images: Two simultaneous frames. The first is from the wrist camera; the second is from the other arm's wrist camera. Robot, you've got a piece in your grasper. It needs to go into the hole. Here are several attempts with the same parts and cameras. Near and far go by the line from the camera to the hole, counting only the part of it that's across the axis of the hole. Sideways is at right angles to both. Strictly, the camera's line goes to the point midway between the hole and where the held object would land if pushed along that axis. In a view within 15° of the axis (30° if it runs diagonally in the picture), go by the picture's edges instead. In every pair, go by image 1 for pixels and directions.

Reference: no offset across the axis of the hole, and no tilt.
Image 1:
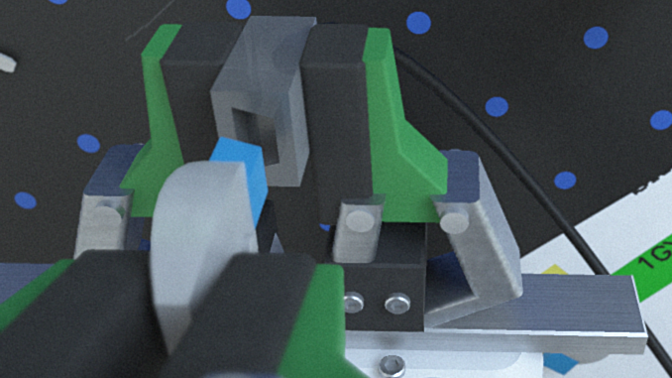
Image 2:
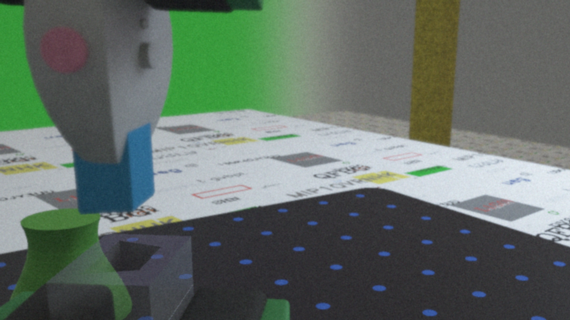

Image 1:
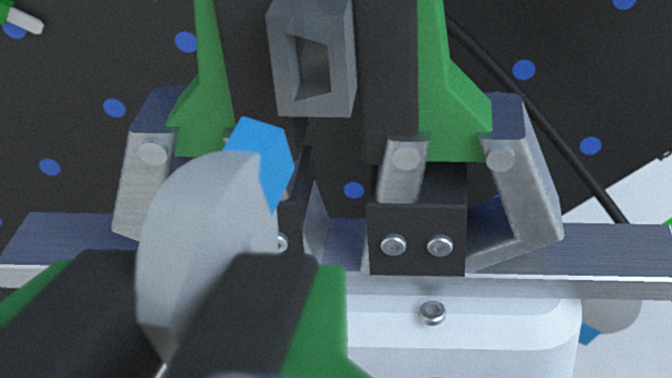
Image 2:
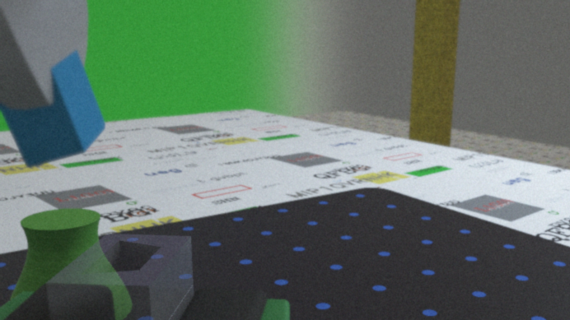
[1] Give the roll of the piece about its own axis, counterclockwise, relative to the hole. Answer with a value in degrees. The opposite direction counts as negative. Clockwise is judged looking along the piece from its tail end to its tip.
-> +3
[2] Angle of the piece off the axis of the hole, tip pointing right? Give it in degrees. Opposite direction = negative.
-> +6
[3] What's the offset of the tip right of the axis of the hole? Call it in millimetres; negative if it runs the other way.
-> -1.4
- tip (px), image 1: (271, 146)
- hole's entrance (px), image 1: (309, 68)
